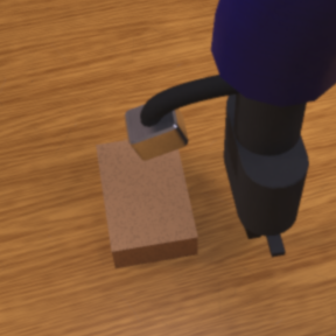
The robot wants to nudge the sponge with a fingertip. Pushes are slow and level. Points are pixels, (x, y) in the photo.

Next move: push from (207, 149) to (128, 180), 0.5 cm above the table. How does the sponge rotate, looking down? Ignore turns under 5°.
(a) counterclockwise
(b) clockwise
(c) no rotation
a
